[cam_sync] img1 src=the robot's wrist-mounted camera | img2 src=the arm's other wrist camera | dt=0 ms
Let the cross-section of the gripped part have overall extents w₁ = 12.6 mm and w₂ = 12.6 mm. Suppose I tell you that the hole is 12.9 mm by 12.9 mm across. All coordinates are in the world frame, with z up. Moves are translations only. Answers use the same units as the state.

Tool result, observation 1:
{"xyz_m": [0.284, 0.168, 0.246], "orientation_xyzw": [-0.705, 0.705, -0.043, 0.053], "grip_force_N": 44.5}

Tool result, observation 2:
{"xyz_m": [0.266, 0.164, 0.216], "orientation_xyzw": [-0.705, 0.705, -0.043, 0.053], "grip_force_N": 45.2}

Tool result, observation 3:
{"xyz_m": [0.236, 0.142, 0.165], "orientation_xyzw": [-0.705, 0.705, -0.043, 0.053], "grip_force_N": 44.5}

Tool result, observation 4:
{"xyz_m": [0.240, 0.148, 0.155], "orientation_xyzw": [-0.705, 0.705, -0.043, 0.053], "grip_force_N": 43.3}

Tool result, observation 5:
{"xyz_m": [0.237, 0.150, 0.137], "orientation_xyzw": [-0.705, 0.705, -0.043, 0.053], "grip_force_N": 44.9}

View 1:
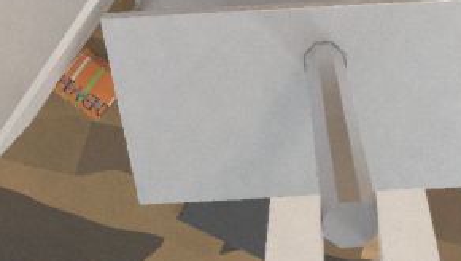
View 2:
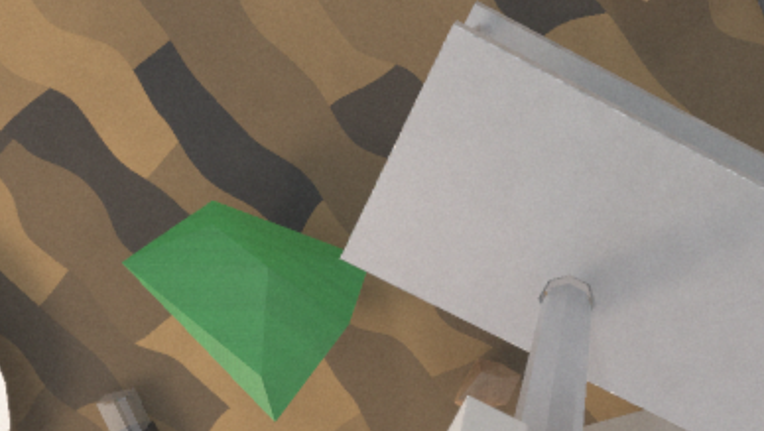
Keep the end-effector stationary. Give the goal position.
[0.237, 0.150, 0.137]
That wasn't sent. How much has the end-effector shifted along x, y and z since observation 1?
[-0.047, -0.018, -0.109]
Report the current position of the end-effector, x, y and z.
[0.237, 0.150, 0.137]
